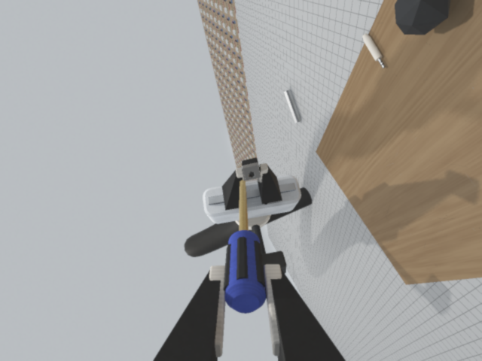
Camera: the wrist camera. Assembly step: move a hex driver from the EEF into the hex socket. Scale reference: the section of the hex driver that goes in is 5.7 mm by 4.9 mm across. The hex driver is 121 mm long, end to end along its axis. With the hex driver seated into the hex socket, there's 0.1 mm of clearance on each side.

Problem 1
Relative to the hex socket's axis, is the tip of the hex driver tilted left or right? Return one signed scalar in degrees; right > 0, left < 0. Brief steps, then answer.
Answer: Tip at (242, 182)
50 mm back along its center line: (243, 213)
If it were straight, that would be at (242, 213)
The difference has a component of 1.4 px right
At about 1.48 px/mm, that's 1.4 / 1.48 = 0.9 mm
Its rear end leans asin(0.9 / 50) = 1° that way, so its tip points left
Answer: -1
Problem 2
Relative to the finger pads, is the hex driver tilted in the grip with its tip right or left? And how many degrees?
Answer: 0°
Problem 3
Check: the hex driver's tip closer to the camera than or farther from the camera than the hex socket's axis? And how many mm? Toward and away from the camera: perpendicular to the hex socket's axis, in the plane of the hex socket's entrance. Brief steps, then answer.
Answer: Tip at (242, 182), hex socket at (251, 174)
Gap along the axis ≈ 27.3 mm
Pushed straight in, it lands at (242, 170)
Its miss has a component of 4.2 px closer to the camera
Scale that way ≈ 0.96 px/mm
Offset = 4.2 / 0.96 = 4.4 mm
Answer: Closer, 4.4 mm
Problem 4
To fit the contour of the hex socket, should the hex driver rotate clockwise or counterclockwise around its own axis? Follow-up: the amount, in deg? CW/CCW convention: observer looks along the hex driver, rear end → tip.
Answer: Unclear from this view: probably between 3° clockwise and 41° counterclockwise. A closer look or another angle would help.
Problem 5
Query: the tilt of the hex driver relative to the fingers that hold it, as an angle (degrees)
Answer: 0°
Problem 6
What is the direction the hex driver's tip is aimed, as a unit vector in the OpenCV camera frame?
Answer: [0.00, -0.40, 0.91]
